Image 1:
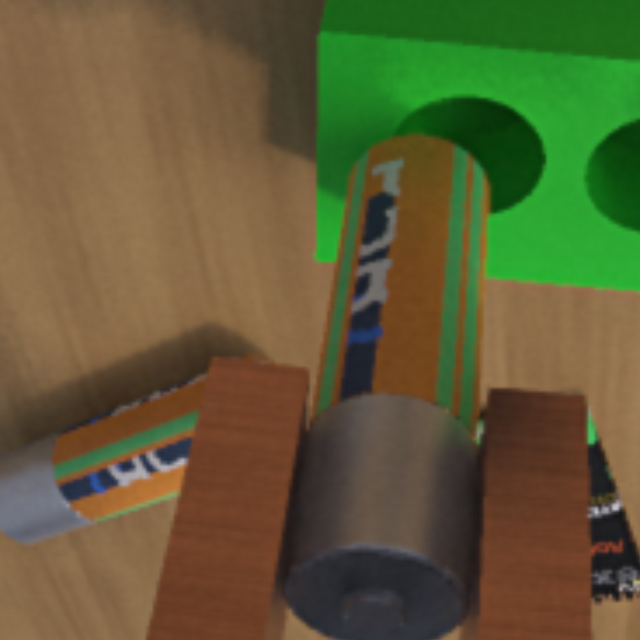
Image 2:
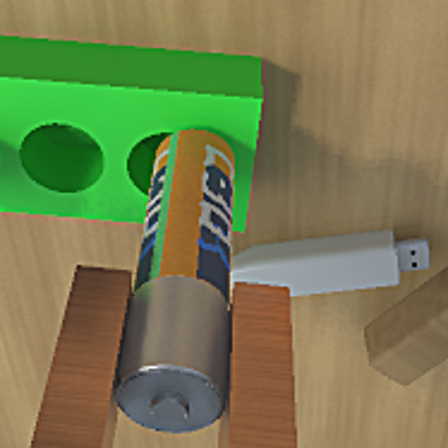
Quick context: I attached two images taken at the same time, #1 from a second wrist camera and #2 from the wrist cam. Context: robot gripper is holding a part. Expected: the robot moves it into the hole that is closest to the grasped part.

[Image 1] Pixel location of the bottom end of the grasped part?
(418, 189)
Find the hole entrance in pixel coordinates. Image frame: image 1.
(467, 158)
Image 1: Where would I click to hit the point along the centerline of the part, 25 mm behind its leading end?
(400, 367)
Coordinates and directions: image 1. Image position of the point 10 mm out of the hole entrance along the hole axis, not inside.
(462, 225)
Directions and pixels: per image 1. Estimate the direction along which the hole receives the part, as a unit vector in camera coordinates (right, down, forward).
[0.08, -0.62, 0.78]
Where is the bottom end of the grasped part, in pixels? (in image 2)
(195, 160)
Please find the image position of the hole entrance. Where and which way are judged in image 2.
(169, 168)
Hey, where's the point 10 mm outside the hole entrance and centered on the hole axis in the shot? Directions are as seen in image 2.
(164, 202)
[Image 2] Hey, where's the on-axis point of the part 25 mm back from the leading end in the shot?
(184, 261)
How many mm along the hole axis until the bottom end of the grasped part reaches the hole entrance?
1.5 mm
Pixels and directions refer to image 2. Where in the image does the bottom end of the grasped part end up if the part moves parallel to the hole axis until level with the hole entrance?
(195, 155)
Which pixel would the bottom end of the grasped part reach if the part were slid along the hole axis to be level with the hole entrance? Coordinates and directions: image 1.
(419, 179)
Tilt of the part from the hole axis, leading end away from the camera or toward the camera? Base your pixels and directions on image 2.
Toward
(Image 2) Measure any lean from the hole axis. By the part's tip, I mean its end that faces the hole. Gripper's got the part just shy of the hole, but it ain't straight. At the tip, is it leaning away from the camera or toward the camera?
Toward
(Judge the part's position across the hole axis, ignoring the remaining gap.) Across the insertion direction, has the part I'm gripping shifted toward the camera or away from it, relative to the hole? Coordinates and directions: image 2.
It has shifted toward the camera.
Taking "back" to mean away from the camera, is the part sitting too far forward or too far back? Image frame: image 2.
too far forward
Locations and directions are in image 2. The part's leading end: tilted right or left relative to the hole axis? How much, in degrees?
0 degrees
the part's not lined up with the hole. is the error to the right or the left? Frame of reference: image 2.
to the right
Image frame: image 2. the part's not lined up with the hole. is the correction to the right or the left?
to the left
